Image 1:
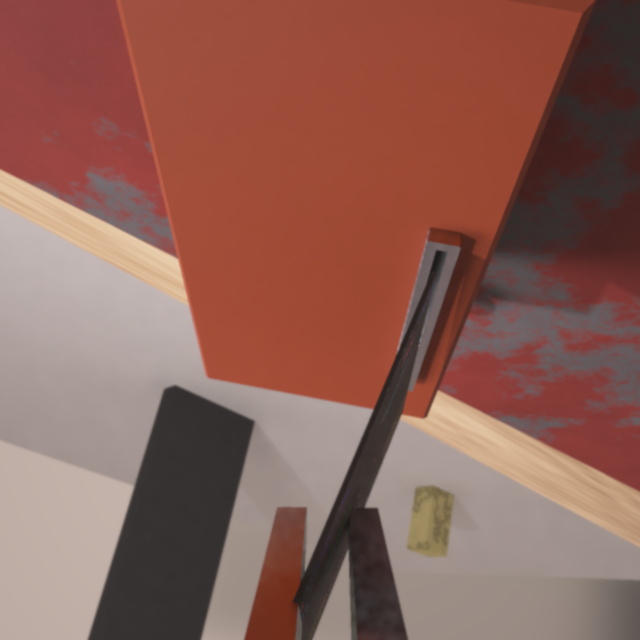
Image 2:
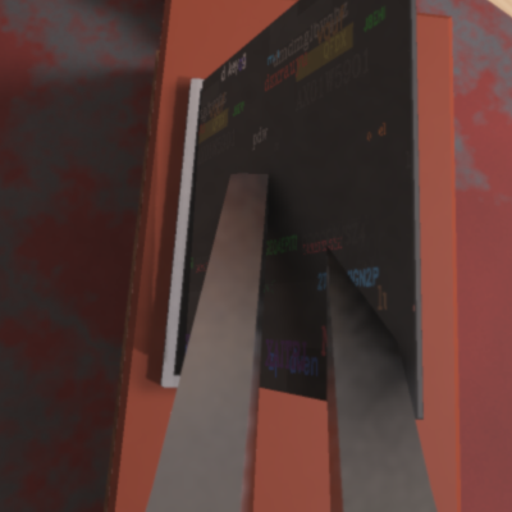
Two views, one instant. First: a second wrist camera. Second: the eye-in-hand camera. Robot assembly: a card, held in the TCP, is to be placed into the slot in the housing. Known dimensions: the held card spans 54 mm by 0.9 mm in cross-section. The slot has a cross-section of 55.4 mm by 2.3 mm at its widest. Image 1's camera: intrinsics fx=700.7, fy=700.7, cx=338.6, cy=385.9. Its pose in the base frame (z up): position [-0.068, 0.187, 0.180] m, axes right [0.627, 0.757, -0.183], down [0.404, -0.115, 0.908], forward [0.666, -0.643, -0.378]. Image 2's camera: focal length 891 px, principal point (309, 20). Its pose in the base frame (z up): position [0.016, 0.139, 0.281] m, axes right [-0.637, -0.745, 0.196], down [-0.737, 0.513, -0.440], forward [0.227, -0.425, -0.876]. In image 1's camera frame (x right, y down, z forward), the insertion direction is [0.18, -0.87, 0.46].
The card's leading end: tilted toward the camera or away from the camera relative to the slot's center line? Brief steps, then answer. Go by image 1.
If it were straight, the card would be seen about 59° from end-on
It's seen about 56° from end-on
Its back end leans 59 - 56 = 3° toward the camera, so its leading end points away from the camera
So: away

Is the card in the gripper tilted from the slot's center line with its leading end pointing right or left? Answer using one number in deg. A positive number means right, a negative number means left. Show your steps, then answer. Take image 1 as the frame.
Leading end at (415, 351)
50 mm back along its center line: (329, 561)
If it were straight, that would be at (380, 580)
The difference has a component of 52.6 px left
At about 5.43 px/mm, that's 52.6 / 5.43 = 9.7 mm
Its back end leans asin(9.7 / 50) = 11° that way, so its leading end points right
So: +11
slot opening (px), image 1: (418, 329)
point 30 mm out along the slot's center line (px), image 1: (400, 452)
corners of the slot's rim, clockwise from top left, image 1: (436, 250), (448, 252), (406, 386), (397, 385)
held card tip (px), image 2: (195, 219)
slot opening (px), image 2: (193, 223)
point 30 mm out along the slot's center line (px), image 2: (207, 195)
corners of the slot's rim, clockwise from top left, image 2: (200, 88), (211, 89), (185, 375), (173, 375)
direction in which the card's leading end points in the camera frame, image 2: [-0.38, 0.29, 0.88]
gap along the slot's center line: 5.8 mm
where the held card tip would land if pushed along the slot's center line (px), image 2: (193, 223)
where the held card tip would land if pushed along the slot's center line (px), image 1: (418, 329)
